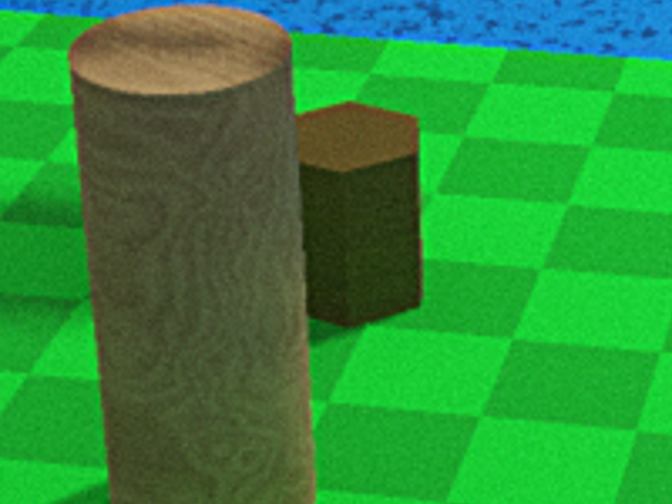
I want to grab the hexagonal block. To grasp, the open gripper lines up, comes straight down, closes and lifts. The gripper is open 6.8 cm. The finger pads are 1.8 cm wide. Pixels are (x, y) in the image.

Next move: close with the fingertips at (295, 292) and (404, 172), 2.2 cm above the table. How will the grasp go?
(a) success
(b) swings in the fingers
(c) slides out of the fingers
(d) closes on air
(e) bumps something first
a
